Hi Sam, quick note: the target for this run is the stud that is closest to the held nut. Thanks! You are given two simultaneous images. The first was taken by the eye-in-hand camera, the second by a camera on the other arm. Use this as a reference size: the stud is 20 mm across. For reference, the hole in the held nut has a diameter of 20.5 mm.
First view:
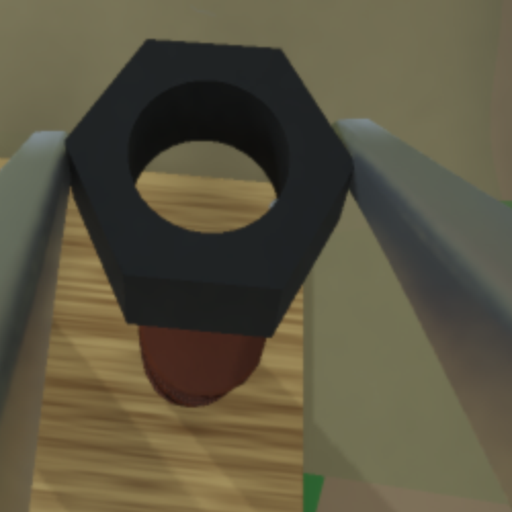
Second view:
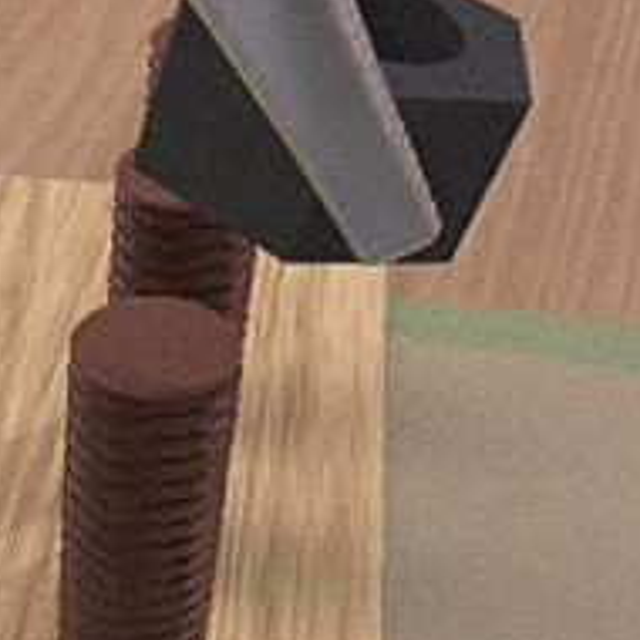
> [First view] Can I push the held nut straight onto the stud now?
Not yet. Swing the held nut's rear end 13° toward the bottom of the picture, pivoting on its bottom. Move the held nut 12.3 mm toward the bottom of the picture. Then push it straight on.
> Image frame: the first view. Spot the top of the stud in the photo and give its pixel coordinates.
(202, 322)
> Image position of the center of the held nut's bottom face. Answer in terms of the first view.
(204, 209)
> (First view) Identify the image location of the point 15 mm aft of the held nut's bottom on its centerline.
(207, 159)
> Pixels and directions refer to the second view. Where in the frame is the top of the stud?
(156, 341)
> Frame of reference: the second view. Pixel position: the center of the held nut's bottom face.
(294, 172)
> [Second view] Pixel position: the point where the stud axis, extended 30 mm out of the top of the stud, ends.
(178, 82)
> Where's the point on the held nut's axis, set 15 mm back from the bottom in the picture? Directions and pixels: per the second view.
(352, 29)
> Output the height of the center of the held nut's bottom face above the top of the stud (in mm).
20.9 mm
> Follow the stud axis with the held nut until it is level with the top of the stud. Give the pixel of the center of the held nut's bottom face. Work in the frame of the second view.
(268, 345)
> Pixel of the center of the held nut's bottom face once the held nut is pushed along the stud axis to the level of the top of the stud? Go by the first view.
(198, 235)
